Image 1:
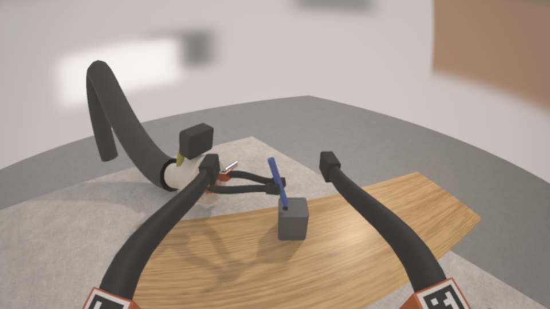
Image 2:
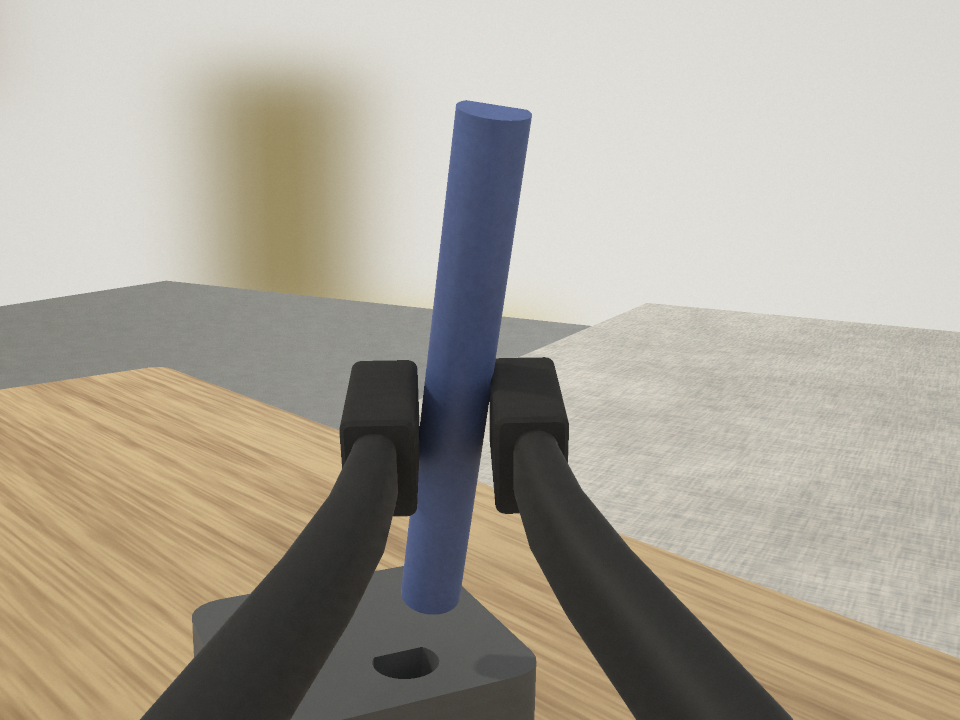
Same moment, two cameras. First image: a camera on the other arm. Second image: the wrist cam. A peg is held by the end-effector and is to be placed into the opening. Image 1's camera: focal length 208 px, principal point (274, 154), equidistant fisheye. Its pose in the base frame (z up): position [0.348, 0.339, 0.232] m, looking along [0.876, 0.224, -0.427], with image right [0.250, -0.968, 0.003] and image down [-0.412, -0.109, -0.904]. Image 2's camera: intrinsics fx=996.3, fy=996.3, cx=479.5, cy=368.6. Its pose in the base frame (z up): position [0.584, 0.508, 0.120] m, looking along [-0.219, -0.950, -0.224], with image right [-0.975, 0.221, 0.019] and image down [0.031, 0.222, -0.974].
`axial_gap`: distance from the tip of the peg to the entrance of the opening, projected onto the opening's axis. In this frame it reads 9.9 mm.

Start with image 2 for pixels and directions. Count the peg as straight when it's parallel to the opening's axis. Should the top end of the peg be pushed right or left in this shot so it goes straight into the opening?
Left.
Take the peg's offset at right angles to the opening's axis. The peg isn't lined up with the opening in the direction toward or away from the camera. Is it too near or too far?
Too far
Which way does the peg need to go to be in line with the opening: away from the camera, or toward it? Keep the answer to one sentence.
It needs to go toward the camera.
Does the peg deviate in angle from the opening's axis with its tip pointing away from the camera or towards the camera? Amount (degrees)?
16 degrees away
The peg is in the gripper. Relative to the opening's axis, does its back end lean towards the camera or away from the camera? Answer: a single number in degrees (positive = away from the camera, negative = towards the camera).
-16
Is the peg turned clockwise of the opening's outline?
Yes.
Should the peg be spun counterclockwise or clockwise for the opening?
Counterclockwise
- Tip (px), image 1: (285, 204)
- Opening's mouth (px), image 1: (285, 208)
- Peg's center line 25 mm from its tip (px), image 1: (280, 189)
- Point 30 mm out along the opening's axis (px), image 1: (286, 190)
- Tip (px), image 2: (430, 594)
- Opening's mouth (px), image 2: (405, 661)
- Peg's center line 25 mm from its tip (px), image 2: (449, 448)
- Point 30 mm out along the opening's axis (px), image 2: (406, 462)
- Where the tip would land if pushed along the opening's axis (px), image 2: (430, 656)
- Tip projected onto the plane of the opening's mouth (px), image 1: (285, 210)
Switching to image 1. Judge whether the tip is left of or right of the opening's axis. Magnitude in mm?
0 mm
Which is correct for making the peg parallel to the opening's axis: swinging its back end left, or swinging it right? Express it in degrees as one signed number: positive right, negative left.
17
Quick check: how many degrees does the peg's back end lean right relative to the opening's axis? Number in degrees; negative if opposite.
-17
